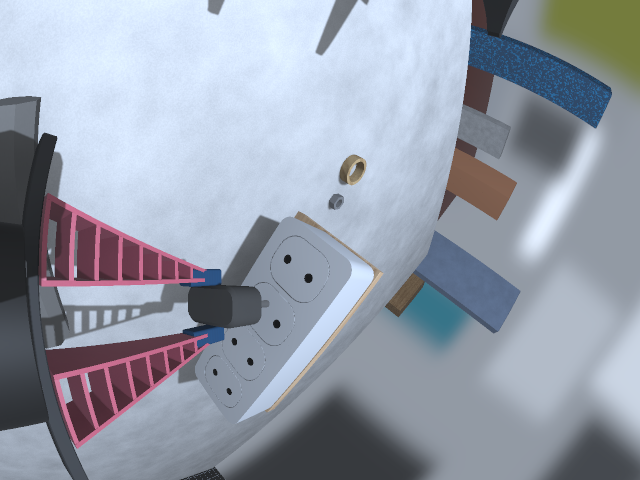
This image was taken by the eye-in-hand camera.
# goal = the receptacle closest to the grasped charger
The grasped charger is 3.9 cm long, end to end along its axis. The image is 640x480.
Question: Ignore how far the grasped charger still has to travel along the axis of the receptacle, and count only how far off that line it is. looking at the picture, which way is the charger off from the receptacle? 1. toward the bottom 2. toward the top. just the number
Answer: 2
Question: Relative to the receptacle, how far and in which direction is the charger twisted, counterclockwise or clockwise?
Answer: It's twisted 38° counterclockwise.
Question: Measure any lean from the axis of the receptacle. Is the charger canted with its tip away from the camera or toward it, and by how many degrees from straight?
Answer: Tip away from the camera, 3°
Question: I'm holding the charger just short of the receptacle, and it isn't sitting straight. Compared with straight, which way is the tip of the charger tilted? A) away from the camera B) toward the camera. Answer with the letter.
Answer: A
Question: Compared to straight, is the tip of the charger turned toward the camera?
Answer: No
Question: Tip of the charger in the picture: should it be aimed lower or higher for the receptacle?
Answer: lower
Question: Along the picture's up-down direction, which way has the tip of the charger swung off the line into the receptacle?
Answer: Upward
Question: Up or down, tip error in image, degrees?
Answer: Up 2°
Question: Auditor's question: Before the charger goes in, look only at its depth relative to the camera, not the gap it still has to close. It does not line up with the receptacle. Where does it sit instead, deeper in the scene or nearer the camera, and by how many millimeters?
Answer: Deeper in the scene, 4.6 mm
